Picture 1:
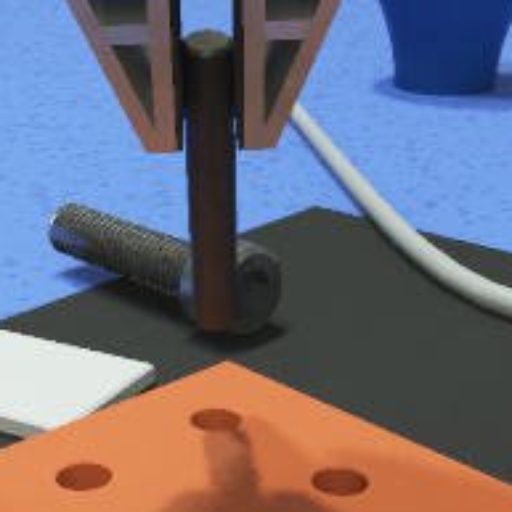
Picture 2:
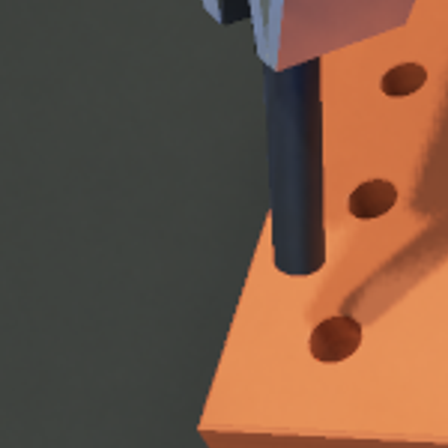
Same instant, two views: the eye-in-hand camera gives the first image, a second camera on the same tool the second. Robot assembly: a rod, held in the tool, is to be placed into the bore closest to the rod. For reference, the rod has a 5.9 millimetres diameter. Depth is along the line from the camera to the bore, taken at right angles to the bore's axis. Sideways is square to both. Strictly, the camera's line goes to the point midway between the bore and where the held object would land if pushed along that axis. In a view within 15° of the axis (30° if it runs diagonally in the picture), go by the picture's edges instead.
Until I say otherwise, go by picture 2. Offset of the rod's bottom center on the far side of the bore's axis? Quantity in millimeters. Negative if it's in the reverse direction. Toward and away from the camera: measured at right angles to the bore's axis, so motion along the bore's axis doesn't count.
0

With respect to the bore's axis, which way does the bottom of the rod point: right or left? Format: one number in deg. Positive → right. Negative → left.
-18

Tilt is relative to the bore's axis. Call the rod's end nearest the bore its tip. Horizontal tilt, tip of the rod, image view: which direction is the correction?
Right

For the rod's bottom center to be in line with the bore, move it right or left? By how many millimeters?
0 mm

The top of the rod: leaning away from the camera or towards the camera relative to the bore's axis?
Away

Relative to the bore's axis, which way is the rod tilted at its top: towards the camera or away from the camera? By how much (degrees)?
Away, 3°
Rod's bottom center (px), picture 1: [215, 318]
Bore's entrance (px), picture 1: [215, 418]
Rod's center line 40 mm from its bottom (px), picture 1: [207, 45]
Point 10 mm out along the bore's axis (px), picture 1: [215, 349]
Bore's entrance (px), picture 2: [334, 337]
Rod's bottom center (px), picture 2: [299, 262]
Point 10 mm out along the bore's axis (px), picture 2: [309, 288]
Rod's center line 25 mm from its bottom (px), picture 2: [292, 79]
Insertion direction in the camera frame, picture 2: [0.31, 0.69, 0.65]
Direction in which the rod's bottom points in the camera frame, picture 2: [0.03, 0.83, 0.56]
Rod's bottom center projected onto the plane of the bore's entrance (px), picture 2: [337, 336]
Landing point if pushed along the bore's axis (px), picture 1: [215, 420]

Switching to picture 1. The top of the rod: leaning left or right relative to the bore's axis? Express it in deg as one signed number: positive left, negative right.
1
